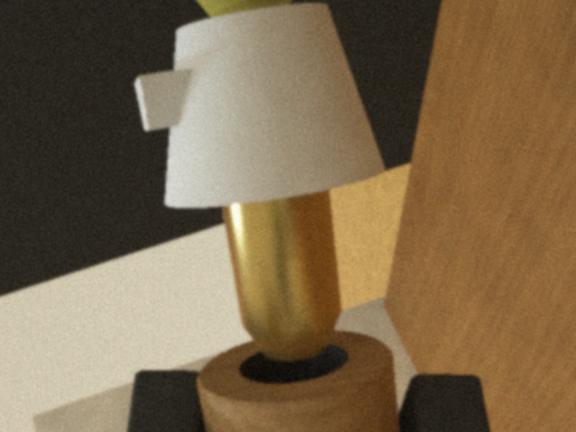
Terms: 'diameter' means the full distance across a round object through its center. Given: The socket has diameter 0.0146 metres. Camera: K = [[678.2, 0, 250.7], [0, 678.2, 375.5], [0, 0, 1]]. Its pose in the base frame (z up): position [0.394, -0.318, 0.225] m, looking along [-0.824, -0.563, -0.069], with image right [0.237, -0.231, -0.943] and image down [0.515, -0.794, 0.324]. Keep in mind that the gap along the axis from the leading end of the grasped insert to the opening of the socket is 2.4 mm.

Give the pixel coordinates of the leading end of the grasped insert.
(295, 348)
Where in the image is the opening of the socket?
(293, 361)
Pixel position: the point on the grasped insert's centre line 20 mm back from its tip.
(274, 188)
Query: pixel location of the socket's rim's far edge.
(290, 343)
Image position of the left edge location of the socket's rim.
(238, 369)
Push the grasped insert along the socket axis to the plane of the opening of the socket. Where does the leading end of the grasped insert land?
(297, 366)
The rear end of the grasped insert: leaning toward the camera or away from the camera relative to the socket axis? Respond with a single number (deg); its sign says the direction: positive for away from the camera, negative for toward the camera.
0
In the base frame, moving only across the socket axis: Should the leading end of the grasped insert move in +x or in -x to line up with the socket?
-x
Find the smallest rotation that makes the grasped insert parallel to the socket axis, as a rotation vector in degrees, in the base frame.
[0, 0, 0]
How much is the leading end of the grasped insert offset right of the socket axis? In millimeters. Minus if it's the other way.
0.5
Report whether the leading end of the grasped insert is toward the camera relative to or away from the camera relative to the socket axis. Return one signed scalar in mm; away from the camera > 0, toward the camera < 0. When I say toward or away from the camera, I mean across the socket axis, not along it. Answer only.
-1.8
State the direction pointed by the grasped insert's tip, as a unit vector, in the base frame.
[0.21, -0.97, 0.13]
